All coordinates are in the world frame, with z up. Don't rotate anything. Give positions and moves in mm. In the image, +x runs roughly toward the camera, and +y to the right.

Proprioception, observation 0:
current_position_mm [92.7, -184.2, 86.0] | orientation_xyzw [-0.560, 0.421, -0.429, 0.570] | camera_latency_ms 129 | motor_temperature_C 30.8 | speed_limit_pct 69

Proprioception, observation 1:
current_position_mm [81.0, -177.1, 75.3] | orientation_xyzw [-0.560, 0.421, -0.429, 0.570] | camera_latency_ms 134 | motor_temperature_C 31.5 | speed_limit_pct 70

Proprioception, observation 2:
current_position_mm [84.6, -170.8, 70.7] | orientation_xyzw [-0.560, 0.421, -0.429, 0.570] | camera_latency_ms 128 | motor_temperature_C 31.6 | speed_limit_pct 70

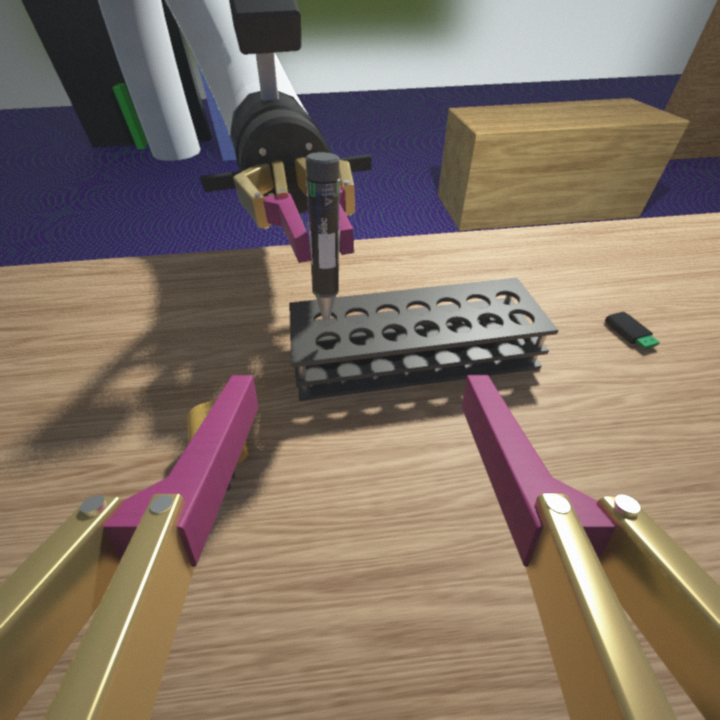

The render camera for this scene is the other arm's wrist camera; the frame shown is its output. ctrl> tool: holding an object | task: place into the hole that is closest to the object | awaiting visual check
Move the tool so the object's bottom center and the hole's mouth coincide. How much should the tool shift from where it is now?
[0.9, -0.2, -11.7]
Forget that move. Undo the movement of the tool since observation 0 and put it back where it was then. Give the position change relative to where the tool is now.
[8.1, -13.4, 15.3]
